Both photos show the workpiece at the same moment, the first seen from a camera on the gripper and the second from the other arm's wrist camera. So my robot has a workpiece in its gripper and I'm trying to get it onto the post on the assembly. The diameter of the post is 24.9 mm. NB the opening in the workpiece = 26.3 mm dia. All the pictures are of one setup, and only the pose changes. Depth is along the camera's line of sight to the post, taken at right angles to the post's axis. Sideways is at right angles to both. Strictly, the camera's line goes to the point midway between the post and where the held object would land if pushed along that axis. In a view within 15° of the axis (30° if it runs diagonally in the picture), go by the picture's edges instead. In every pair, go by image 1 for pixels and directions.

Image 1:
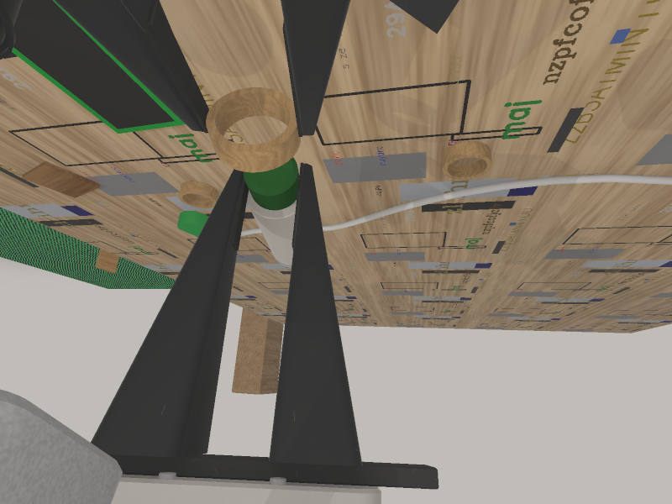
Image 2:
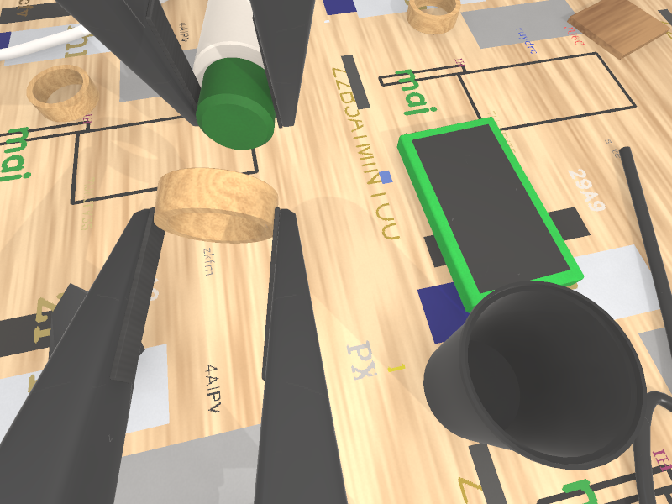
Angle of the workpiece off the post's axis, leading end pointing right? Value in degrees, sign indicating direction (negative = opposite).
-4.4
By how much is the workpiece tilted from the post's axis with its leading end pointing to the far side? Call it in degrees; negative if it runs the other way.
-10.2
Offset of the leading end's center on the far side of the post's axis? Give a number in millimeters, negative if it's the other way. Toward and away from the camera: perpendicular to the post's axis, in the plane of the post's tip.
-3.5
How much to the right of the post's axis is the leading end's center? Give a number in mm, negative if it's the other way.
-1.2
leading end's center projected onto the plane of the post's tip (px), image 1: [269, 176]

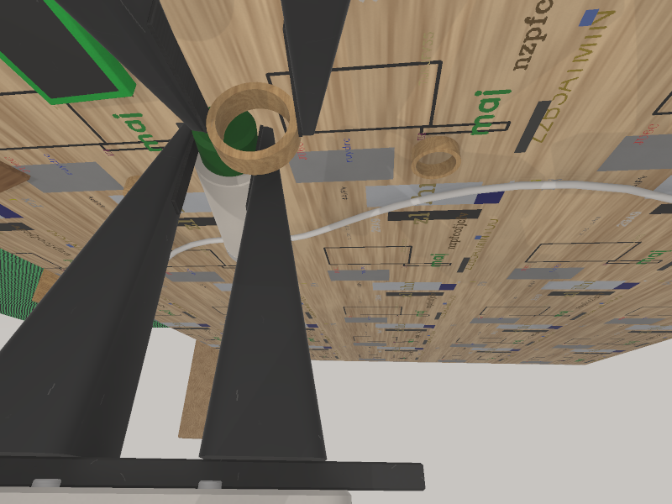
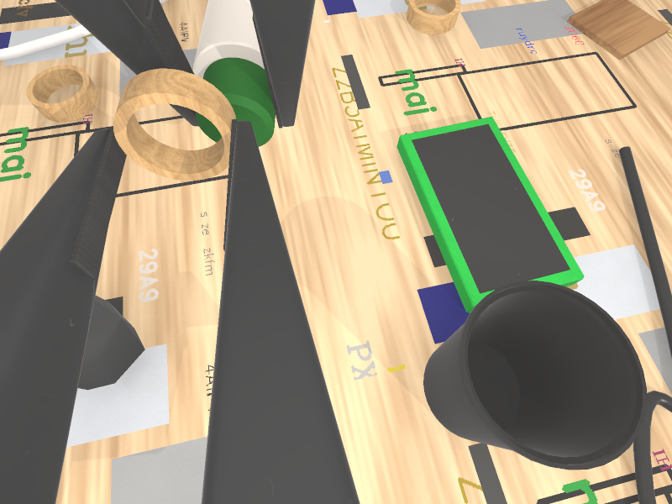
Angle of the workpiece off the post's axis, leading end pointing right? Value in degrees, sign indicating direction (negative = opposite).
+7.1
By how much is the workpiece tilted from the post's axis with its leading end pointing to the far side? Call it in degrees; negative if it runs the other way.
+4.7
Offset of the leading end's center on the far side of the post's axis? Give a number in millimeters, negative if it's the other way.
-10.7
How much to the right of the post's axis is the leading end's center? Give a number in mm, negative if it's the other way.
+12.0
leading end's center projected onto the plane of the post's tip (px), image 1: [258, 141]

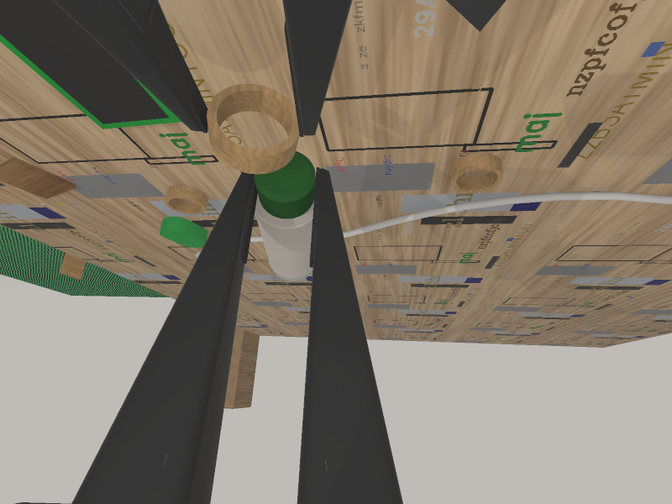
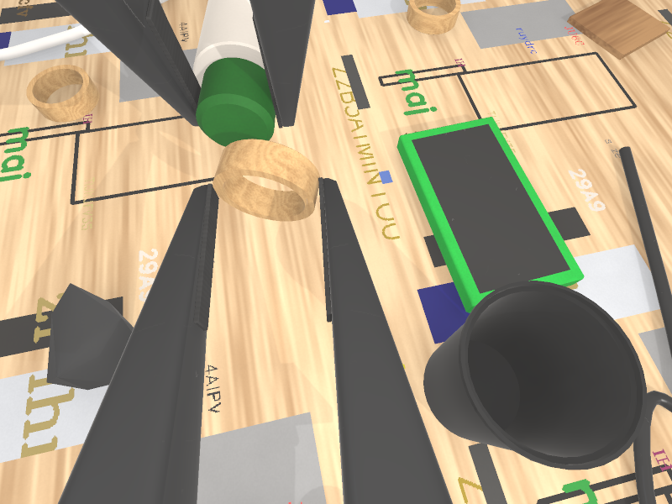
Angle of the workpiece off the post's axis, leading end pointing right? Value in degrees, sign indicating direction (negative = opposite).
-10.0
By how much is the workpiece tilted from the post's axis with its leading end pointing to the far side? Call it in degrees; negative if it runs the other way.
-2.0
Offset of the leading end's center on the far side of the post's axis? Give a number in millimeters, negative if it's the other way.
+9.4
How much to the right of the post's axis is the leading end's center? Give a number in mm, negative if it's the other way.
-9.7
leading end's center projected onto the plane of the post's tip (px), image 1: [257, 155]

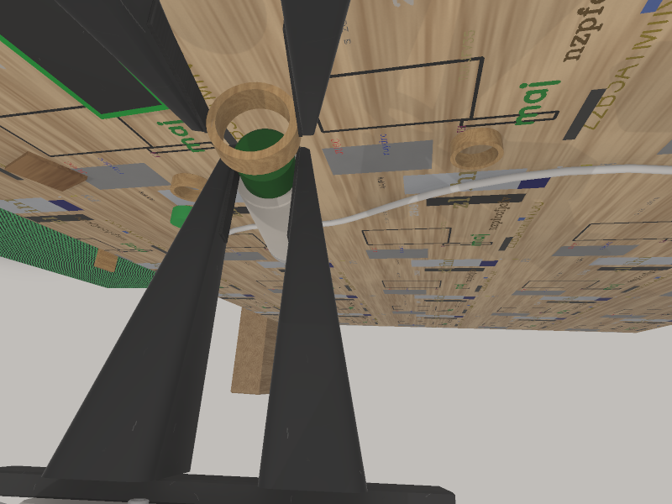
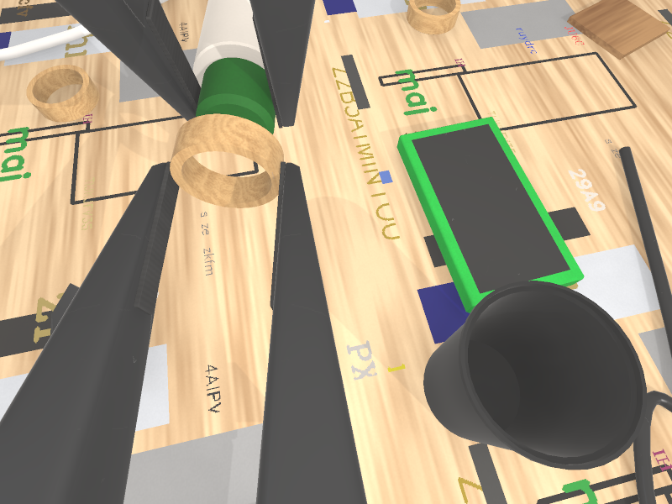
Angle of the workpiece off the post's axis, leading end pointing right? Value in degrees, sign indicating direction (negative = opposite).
0.0
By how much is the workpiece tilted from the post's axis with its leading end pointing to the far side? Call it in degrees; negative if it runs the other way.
0.0
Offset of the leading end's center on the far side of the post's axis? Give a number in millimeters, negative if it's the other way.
0.0
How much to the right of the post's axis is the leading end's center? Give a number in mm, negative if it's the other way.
0.0
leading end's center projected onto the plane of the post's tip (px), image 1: [262, 151]

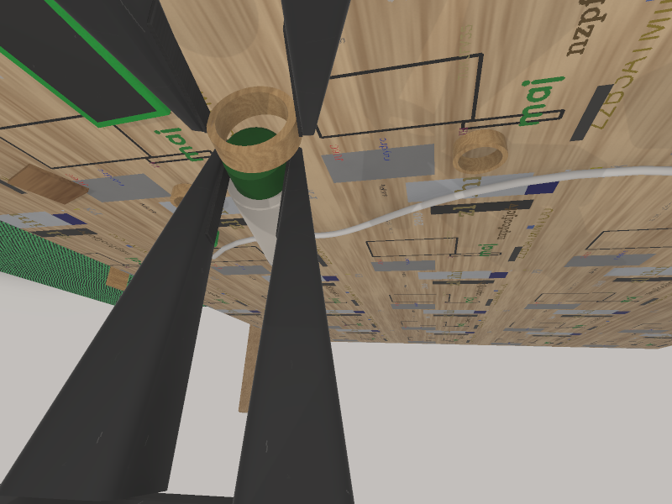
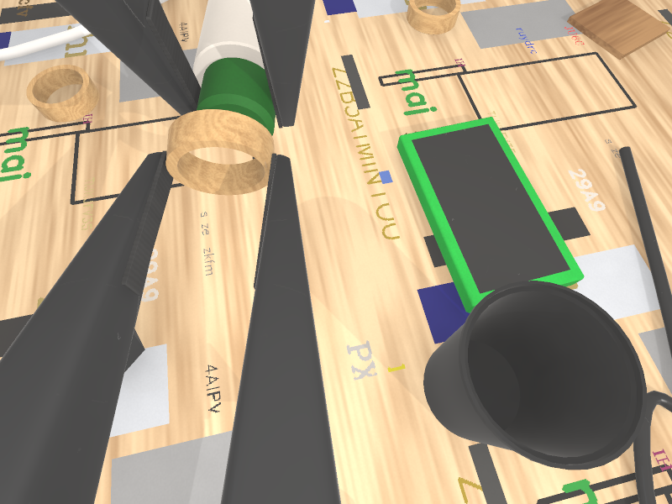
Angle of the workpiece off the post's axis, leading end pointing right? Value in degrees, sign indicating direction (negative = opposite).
+1.3
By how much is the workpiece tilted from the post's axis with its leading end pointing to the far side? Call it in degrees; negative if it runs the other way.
-7.6
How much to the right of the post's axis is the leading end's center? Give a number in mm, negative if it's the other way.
+4.1
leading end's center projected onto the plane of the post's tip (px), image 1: [262, 146]

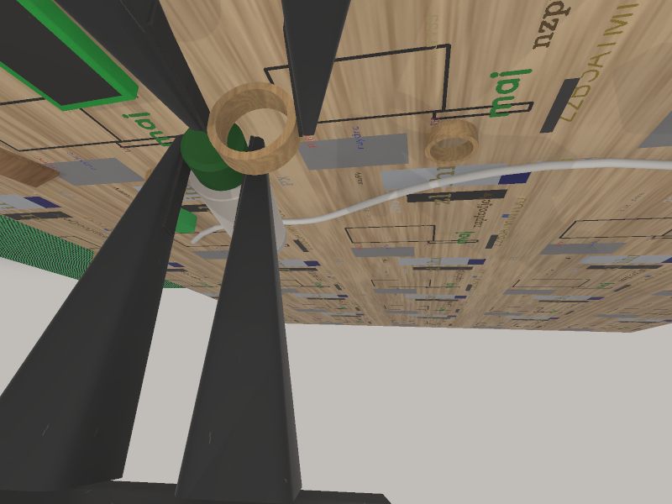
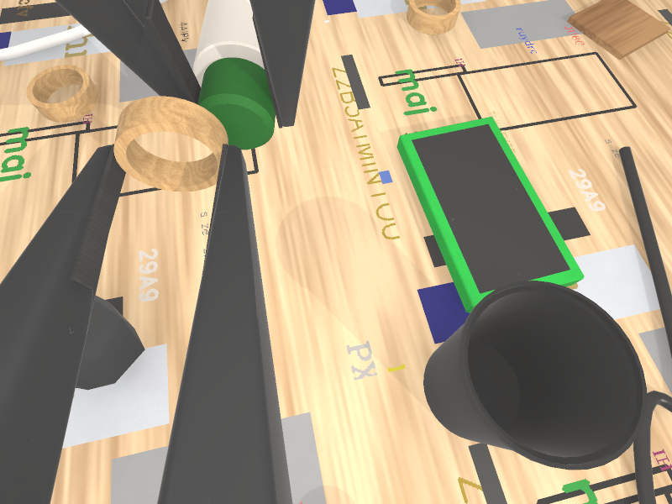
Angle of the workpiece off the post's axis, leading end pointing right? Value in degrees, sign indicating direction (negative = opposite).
+6.4
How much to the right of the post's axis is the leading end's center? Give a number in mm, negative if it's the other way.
+17.7
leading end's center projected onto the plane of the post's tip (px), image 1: [261, 140]
